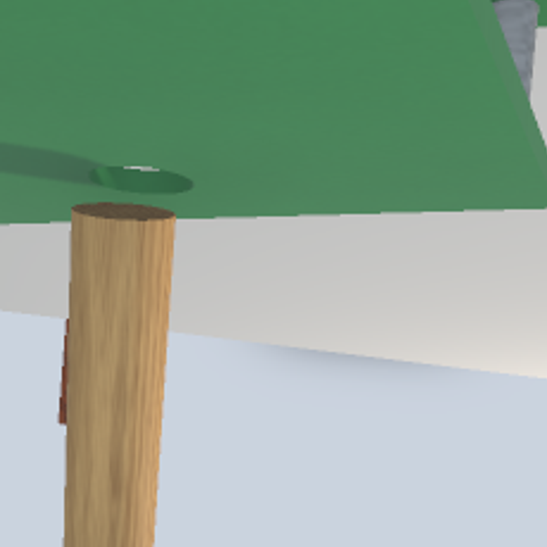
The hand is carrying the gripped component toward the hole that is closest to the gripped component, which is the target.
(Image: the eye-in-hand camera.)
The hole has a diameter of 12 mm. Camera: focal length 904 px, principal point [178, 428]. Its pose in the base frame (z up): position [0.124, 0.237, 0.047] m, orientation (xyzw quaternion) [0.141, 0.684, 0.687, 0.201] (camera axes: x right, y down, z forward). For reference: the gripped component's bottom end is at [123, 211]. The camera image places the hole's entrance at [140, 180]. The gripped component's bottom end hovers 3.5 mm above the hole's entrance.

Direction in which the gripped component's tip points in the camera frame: [0.07, -0.92, -0.38]
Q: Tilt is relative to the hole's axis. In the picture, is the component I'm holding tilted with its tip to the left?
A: Yes
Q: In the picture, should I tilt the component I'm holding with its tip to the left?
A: No
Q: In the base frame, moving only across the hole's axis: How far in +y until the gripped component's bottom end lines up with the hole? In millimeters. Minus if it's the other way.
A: 1
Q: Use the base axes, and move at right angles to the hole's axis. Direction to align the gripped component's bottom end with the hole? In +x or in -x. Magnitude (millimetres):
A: 1 mm -x
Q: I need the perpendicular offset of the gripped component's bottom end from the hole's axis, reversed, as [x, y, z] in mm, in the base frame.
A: [-1.4, 0.8, 0.0]
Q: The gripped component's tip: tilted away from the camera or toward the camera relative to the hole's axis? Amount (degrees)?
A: 21° toward
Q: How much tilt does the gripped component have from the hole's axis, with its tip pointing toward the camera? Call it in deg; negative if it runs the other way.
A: 21
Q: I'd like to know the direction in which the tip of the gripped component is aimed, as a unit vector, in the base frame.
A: [-0.16, -0.32, -0.93]
